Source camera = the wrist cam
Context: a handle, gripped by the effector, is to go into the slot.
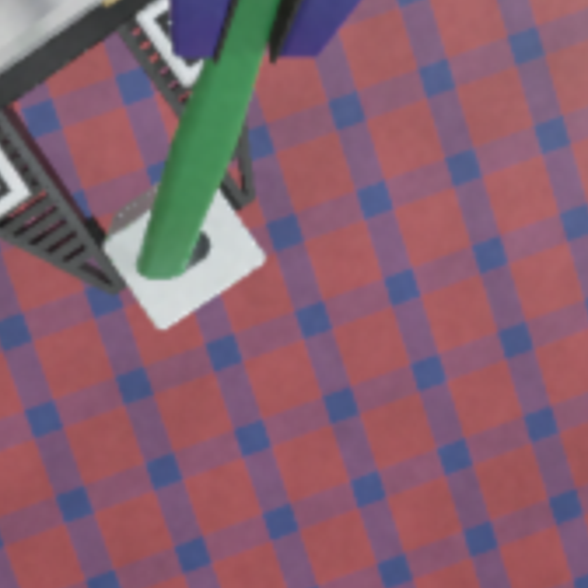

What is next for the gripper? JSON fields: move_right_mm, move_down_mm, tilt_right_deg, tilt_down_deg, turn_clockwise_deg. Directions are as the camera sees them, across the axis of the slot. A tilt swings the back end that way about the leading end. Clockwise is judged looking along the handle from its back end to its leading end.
{"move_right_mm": 4.7, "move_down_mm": -3.8, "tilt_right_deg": -7, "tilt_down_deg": 27, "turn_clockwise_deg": -33}
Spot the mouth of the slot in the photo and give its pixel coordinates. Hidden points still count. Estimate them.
(183, 252)
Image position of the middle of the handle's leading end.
(157, 273)
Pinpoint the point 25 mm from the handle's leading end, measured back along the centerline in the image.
(175, 223)
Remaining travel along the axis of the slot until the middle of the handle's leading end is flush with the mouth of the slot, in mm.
Hard to tell from nearly end-on: roughly 0 to 16 mm. A side view would settle it.
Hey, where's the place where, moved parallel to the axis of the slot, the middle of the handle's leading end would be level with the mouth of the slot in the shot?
(157, 272)
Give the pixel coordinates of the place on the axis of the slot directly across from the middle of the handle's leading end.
(183, 253)
